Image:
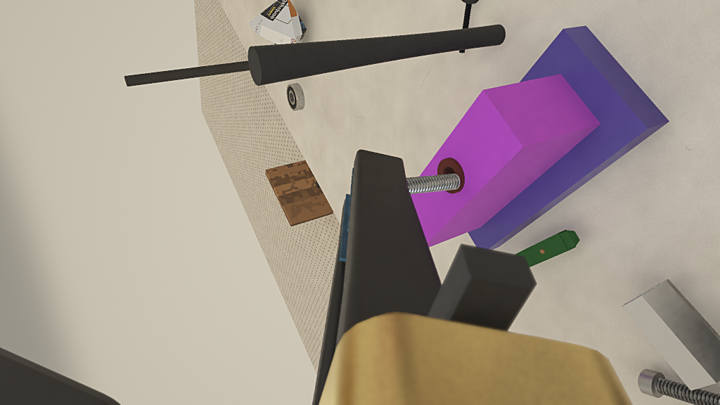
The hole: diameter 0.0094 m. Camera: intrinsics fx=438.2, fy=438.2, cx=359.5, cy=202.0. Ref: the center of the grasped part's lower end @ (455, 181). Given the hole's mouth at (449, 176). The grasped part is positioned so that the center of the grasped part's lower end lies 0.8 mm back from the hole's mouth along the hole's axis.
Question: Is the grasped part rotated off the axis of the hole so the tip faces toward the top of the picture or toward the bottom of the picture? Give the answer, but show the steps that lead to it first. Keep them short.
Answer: Tip at (455, 181)
20 mm back along its center line: (422, 184)
If it were straight, that would be at (422, 191)
The difference has a component of 6.8 px toward the top of the picture
At about 2.15 px/mm, that's 6.8 / 2.15 = 3.2 mm
Its rear end leans asin(3.2 / 20) = 9° that way, so its tip points toward the bottom of the picture
Answer: Down
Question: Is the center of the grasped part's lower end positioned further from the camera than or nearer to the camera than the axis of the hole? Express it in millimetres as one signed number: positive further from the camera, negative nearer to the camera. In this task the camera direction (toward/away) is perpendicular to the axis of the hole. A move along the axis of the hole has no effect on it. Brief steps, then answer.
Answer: Tip at (455, 181), hole at (449, 176)
Gap along the axis ≈ 0.8 mm
Pushed straight in, it lands at (456, 181)
Its miss has a component of 5.6 px nearer to the camera
Scale that way ≈ 1.3 px/mm
Offset = 5.6 / 1.3 = 4.3 mm
Answer: -4.3
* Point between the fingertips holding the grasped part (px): (371, 186)
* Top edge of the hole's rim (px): (446, 167)
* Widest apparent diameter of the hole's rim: 19 px
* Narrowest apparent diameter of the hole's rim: 12 px
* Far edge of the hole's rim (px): (443, 178)
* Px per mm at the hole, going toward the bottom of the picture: 2.0
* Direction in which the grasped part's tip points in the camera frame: [0.86, -0.10, 0.50]
